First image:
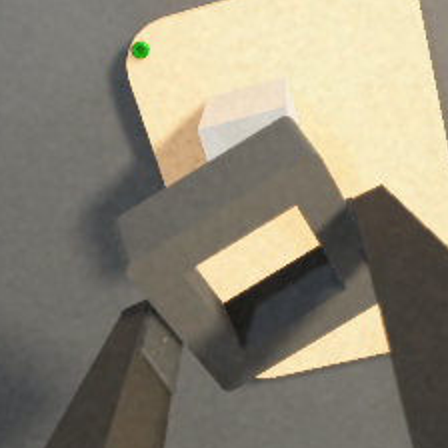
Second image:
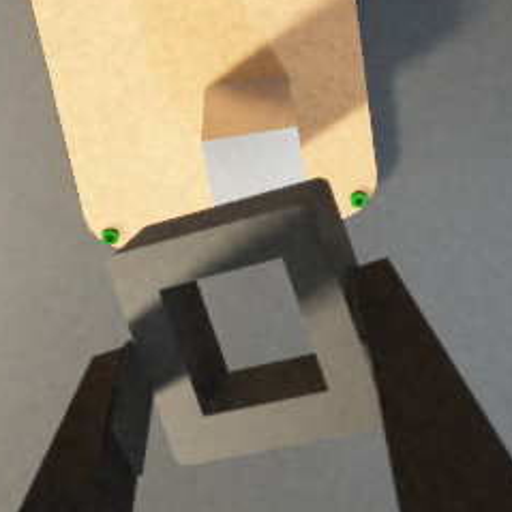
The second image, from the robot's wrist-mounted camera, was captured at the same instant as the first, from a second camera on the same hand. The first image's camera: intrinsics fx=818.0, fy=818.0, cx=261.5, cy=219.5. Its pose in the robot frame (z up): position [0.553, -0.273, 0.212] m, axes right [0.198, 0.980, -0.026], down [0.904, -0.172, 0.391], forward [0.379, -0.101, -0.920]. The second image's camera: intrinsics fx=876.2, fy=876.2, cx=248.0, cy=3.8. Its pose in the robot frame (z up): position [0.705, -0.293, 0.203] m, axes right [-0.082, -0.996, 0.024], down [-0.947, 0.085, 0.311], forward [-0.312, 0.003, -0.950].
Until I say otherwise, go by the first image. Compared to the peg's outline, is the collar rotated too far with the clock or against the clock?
against
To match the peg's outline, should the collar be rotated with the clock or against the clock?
with
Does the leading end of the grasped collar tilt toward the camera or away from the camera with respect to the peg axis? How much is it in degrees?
Toward, 8 degrees
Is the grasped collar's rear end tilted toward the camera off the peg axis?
No
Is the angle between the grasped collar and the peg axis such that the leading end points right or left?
Left
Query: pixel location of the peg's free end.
[253, 160]
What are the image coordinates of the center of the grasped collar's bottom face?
[245, 236]
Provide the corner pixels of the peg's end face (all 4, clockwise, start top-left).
[197, 129], [285, 106], [308, 189], [223, 211]
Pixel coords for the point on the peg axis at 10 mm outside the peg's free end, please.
[252, 174]
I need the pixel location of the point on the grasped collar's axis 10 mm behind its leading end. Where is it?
[261, 267]
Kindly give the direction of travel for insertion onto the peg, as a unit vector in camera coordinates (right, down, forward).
[0.03, -0.39, 0.92]
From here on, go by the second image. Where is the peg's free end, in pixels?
[256, 176]
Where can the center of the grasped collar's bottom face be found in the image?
[264, 300]
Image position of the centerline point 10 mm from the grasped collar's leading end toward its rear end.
[248, 326]
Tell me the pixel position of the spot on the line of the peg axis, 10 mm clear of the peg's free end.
[258, 201]
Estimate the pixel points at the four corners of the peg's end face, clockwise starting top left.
[201, 141], [297, 126], [310, 211], [217, 225]
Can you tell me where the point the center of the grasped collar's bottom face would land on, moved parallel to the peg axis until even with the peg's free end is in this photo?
[256, 176]
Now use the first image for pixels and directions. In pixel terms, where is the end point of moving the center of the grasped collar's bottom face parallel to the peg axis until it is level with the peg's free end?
[254, 160]
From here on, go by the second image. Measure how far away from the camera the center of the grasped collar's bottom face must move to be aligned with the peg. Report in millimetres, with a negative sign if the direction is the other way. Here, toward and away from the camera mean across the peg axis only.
0.1
